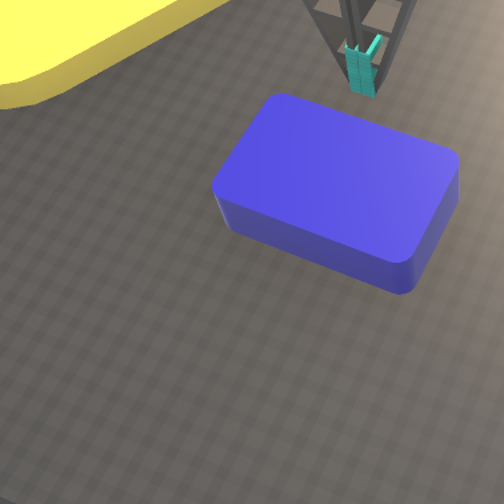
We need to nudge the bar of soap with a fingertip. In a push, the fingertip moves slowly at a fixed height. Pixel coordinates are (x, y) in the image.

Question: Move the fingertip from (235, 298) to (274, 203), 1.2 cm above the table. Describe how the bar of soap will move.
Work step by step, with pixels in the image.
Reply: In the image, it goes mostly up.
The center of mass is at (339, 190).
The push's line passes left of the center of mass.
Pushing up, left of the center of mass, turns it clockwise.
Answer: It slides, and turns clockwise by about 15° (seen from above).
